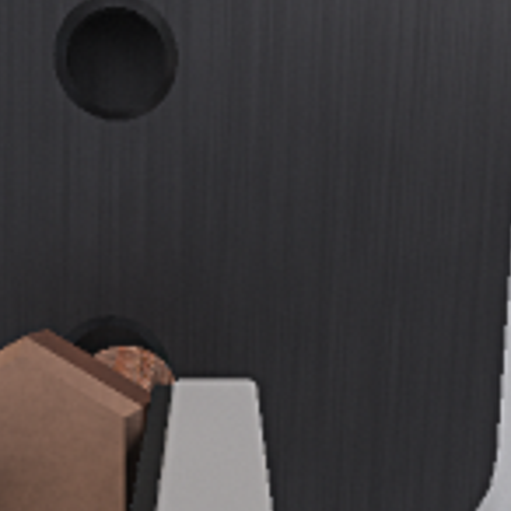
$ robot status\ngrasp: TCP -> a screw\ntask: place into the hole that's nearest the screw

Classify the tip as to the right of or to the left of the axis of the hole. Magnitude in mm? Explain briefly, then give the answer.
Tip at (129,394), hole at (111,375)
Gap along the axis ≈ 30.6 mm
Pushed straight in, it lands at (133,370)
Its miss has a component of 22.2 px right
Scale that way ≈ 5.54 px/mm
Offset = 22.2 / 5.54 = 4.0 mm
Answer: 4.0 mm right
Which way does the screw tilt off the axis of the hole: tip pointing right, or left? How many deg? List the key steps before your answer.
Tip at (129,394)
50 mm back along its center line: (47,455)
If it were straight, that would be at (117,457)
The difference has a component of 70.3 px left
At about 8.8 px/mm, that's 70.3 / 8.8 = 8.0 mm
Its rear end leans asin(8.0 / 50) = 9° that way, so its tip points right
Answer: 9 degrees right
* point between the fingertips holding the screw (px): (47,453)
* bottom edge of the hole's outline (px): (112,422)
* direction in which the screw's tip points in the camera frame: [0.07, -0.17, 0.98]
